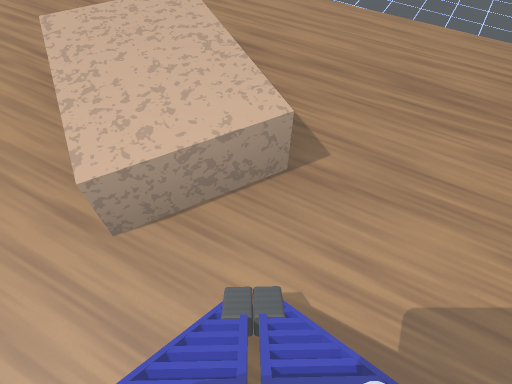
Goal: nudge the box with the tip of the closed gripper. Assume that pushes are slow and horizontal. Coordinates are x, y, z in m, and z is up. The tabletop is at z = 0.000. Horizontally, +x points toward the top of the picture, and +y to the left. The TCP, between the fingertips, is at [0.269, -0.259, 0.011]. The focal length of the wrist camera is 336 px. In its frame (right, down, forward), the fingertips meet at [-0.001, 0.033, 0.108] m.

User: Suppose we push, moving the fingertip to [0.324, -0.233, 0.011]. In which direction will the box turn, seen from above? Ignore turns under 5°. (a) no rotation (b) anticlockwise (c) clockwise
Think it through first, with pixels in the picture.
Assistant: The push goes from [252, 295] to [191, 164].
In the picture, it goes mostly up.
The center of mass is at [157, 89]. Projected to the push's height, it's at [160, 98].
The push's line passes through the center of mass.
Pushing up, through the center of mass, slides it with almost no turn.
Answer: a
